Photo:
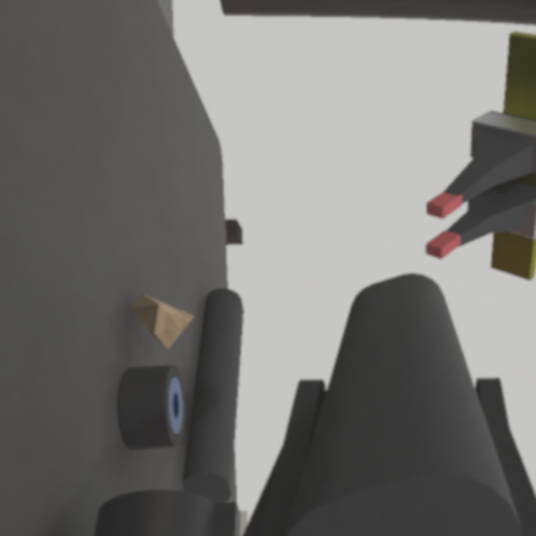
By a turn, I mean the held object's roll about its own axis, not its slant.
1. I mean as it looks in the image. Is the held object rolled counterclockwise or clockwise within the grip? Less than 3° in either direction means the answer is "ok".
Counterclockwise
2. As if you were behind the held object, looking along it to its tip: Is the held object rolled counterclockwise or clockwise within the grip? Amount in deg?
Counterclockwise, 16.6°
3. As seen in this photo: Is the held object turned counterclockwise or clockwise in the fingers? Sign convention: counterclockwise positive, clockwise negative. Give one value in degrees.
+16.6
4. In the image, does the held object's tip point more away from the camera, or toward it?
Away
